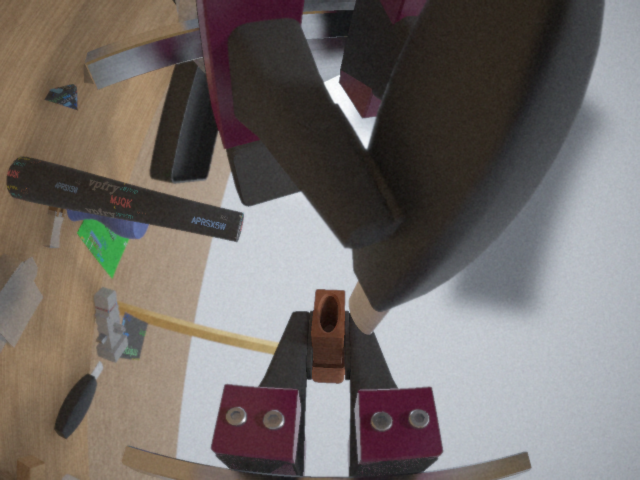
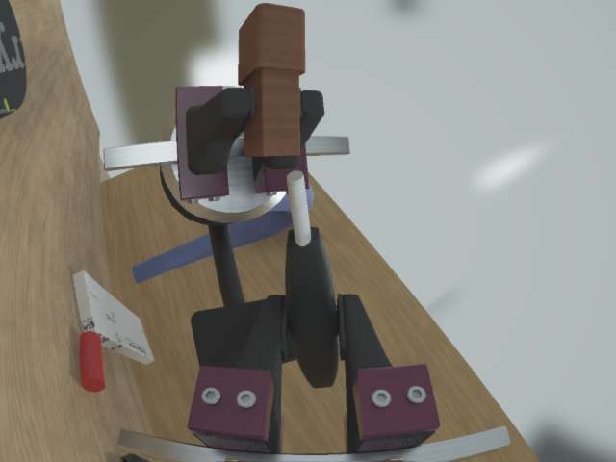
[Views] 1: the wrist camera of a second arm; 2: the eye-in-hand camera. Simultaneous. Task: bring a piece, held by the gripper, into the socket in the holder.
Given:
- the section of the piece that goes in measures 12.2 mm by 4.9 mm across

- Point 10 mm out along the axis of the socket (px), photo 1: [329, 293]
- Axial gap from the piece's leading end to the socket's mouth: 6 mm
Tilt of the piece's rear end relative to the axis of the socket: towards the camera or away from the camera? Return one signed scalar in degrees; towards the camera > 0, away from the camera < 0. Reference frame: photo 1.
7
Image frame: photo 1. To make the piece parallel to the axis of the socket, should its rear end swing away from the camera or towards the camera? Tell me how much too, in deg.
Away, 7 degrees
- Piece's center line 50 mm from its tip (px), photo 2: [313, 313]
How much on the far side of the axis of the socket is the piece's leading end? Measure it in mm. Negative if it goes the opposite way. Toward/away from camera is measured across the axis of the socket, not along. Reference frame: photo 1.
-4
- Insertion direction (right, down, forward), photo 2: [-0.01, -0.97, -0.25]
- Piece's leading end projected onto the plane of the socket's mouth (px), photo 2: [294, 155]
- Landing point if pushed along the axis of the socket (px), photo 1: [358, 326]
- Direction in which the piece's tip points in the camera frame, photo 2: [-0.11, -0.90, -0.42]
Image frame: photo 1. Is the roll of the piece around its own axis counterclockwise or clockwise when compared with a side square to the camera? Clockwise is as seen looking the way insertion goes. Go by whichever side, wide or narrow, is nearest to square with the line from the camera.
Clockwise
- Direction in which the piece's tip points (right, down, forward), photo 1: [-0.14, 0.59, 0.80]
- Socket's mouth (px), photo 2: [270, 155]
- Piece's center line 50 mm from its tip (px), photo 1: [437, 184]
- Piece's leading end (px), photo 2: [295, 175]
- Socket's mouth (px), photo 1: [329, 312]
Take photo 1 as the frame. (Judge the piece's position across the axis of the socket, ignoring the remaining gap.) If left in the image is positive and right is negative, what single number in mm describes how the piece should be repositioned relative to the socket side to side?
+9 mm
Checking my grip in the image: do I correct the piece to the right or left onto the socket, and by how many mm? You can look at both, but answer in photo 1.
Left, 9 mm
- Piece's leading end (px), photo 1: [359, 316]
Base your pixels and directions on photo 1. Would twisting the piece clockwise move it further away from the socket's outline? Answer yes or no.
No
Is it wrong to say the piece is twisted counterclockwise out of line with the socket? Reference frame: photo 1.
No
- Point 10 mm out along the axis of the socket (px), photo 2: [271, 194]
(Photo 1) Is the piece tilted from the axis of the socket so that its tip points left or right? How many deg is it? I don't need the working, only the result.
Left, 10 degrees
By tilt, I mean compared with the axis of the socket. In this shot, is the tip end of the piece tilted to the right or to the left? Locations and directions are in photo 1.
It's tilted to the left.
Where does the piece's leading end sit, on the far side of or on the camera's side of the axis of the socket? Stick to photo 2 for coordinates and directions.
Far side
